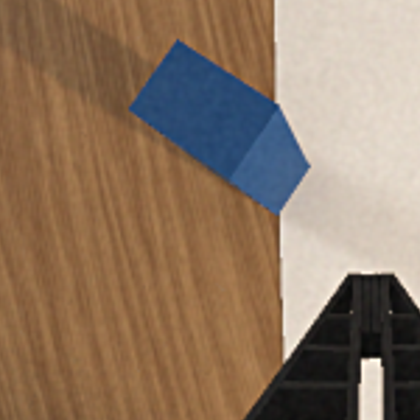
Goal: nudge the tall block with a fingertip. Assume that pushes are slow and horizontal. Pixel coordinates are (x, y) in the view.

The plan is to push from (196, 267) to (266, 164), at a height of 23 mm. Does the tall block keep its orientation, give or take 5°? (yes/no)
no
